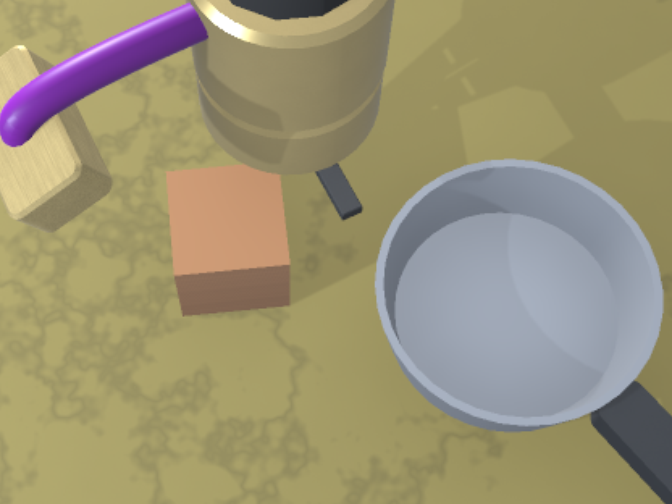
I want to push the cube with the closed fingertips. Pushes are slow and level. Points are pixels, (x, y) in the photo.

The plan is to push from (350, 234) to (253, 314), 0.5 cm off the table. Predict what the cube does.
It slides, and turns clockwise by about 30° (seen from above).
